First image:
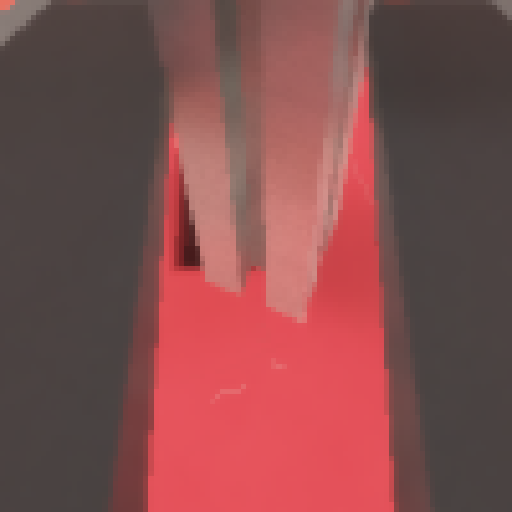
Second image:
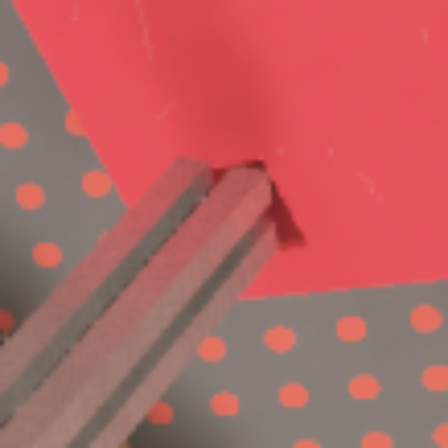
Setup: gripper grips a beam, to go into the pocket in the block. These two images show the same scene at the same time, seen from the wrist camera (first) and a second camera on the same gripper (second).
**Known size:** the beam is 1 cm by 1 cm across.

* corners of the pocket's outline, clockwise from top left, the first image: (179, 155), (280, 155), (280, 267), (176, 267)
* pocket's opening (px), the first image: (229, 210)
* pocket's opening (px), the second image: (240, 209)
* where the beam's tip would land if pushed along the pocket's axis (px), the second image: (255, 170)
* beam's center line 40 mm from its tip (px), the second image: (20, 443)
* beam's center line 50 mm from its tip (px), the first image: (272, 145)
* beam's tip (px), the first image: (272, 247)
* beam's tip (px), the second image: (227, 202)

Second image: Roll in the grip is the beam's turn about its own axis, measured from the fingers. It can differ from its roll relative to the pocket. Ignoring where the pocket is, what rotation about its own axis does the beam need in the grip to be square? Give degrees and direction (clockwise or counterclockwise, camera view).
21° counterclockwise

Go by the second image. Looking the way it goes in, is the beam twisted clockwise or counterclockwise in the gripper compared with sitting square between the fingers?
It's twisted clockwise in the gripper.
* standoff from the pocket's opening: 6.3 mm

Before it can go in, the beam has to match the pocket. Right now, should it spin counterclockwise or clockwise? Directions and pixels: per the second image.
counterclockwise

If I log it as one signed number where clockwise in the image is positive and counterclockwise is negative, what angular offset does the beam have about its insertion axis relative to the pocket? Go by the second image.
21°
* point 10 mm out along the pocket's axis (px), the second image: (196, 260)

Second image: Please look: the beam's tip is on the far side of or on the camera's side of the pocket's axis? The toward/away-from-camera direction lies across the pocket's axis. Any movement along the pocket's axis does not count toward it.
camera's side

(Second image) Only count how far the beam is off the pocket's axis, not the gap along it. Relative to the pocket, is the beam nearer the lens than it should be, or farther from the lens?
Nearer
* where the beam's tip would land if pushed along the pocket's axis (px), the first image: (272, 257)

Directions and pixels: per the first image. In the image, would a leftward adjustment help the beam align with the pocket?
Yes

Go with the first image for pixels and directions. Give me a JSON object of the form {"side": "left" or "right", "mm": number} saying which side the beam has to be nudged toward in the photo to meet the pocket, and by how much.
{"side": "left", "mm": 4.4}
